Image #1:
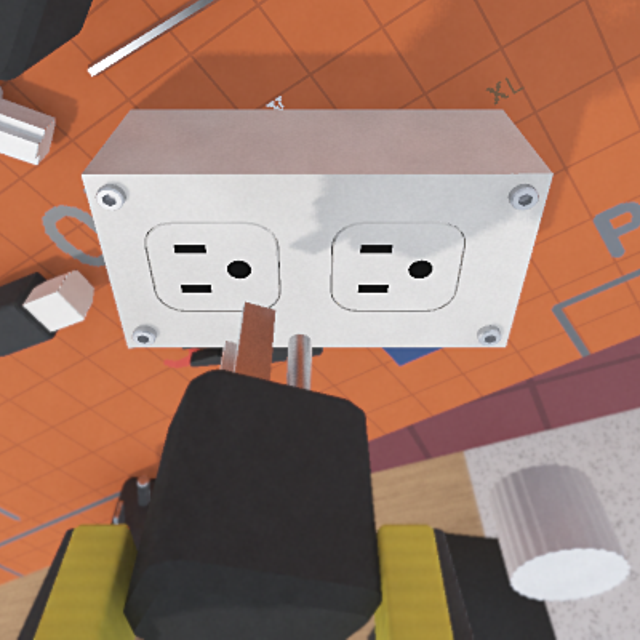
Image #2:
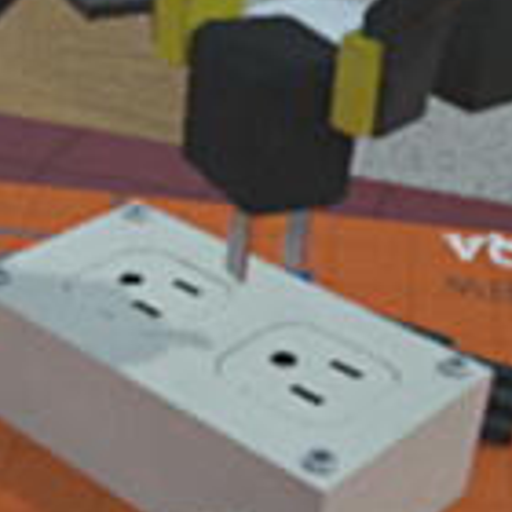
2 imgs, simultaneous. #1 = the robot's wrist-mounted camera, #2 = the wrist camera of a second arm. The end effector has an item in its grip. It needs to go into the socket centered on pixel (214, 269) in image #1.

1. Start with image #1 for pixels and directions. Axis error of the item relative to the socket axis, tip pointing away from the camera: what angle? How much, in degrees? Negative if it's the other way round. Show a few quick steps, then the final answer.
Tip at x=273, y=332
30 mm back along its center line: x=259, y=502
If it were straight, that would be at x=258, y=497
The difference has a component of 4.3 px away from the camera
At about 3.52 px/mm, that's 4.3 / 3.52 = 1.2 mm
Its rear end leans asin(1.2 / 30) = 2° that way, so its tip points towards the camera
So: -2
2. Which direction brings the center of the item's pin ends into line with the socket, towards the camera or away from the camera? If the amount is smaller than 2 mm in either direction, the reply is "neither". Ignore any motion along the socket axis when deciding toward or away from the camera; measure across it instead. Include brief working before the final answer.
Image #1: tip at x=273, y=332, socket at x=214, y=269
Image #2: tip at x=251, y=261, socket at x=306, y=371
Let g be the gap along the axis, d the offset away from image #1's camera, and s the offset to the right in image #1
s ≈ 15.0 mm
In image #1 it looks 9.7 mm out along the axis: 0.71 g + 0.71 d - 0.06 s = 9.7
In image #2 it looks -13.4 mm across the axis (right is positive): 0.71 d - 0.71 s = -13.4
Solving: g = 18.8 mm, d = -3.9 mm
So: Away
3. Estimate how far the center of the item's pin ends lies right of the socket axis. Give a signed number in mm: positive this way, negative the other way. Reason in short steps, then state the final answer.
Tip at x=273, y=332, socket at x=214, y=269
Gap along the axis ≈ 19.0 mm
Pushed straight in, it lands at x=279, y=266
Its miss has a component of 62.9 px right
Scale that way ≈ 4.2 px/mm
Offset = 62.9 / 4.2 = 15.0 mm
So: 15.0
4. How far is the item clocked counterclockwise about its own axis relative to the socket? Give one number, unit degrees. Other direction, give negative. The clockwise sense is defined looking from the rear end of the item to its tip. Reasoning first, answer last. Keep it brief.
Across its tip, its midline runs from x=234, y=322 to x=310, y=342
Matched to the socket, that would run from x=233, y=332 to x=313, y=332
So it's rolled about 22° clockwise
So: -22
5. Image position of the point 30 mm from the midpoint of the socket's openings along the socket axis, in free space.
x=185, y=385
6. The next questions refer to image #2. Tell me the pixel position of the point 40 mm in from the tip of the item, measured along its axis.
x=275, y=61
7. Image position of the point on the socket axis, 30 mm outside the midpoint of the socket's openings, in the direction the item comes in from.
x=323, y=237
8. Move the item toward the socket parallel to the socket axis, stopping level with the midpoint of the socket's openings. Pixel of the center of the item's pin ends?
x=244, y=342
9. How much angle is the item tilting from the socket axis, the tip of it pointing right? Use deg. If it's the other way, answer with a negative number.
-1
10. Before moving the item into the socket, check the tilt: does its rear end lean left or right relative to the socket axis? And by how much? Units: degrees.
Right, 1 deg
